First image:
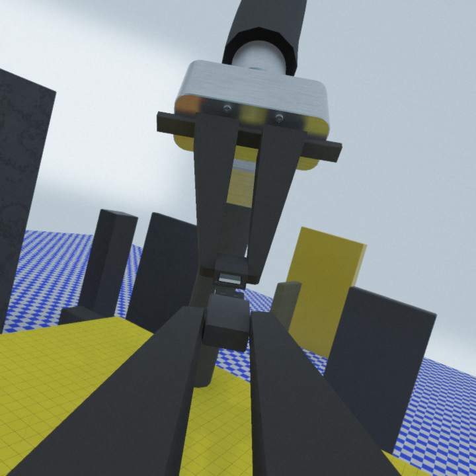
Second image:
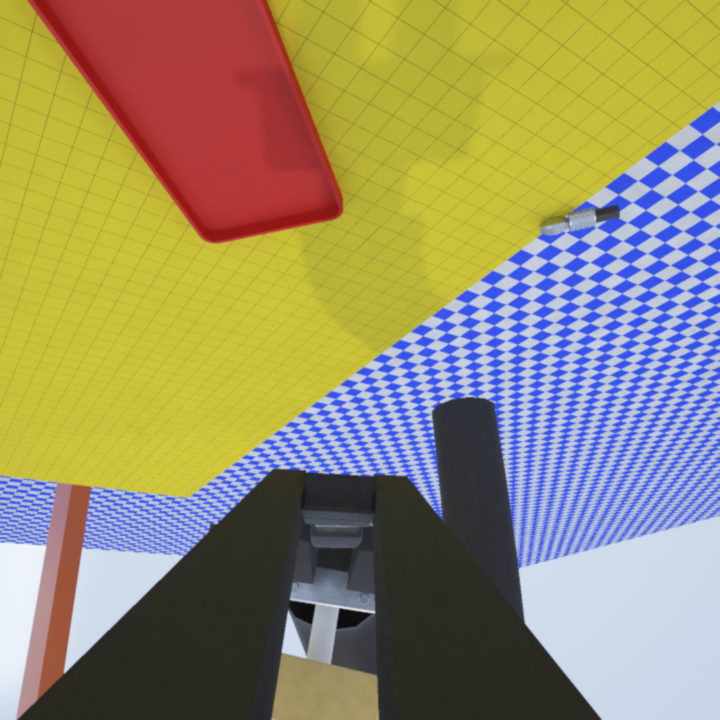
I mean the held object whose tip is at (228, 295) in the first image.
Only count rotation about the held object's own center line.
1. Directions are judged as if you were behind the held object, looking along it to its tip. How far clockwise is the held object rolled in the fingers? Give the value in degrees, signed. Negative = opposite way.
7.4

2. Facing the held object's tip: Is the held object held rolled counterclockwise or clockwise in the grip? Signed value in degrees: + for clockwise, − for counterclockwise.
-7.4

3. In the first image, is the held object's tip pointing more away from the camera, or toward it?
Away
